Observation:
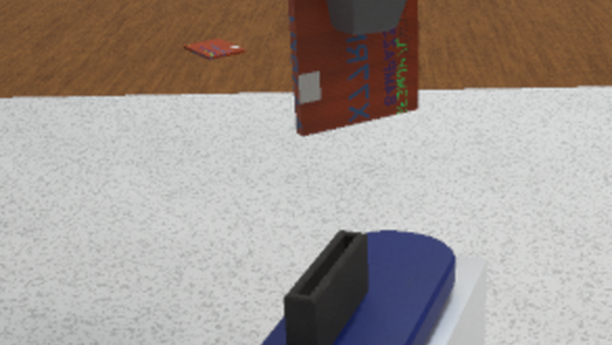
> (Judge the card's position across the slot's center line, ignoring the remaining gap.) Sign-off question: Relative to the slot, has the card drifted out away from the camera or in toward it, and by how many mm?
In toward the camera, 2.8 mm
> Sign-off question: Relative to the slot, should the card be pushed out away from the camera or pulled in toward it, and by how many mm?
Out away from the camera, 2.8 mm
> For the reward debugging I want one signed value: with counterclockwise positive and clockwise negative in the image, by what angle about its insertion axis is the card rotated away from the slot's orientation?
-39°
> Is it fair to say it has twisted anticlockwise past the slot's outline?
No
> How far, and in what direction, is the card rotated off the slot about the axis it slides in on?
39 degrees clockwise
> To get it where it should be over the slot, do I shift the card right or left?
left
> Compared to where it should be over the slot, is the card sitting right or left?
right
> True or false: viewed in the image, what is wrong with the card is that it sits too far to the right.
True
